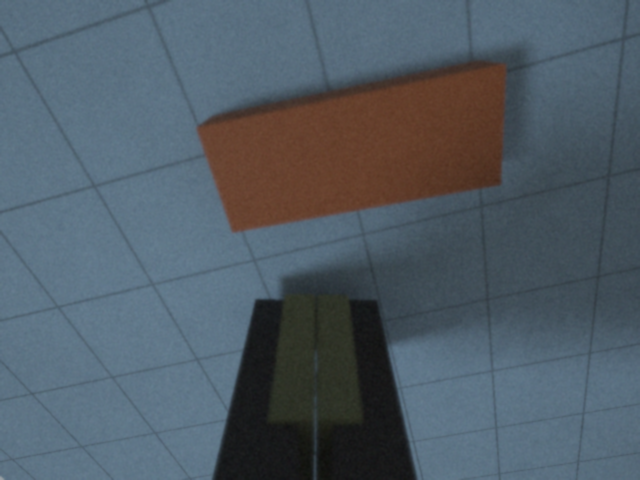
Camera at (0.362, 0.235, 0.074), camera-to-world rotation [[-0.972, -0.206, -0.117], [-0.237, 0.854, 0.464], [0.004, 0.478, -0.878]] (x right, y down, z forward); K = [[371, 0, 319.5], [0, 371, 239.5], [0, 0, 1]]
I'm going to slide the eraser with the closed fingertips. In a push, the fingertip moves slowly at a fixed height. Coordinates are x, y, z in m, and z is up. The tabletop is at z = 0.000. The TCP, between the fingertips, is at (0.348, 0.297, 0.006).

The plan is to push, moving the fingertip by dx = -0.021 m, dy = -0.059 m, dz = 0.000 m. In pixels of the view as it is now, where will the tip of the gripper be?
(513, 106)

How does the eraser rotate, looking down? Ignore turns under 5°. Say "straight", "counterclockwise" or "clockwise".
counterclockwise
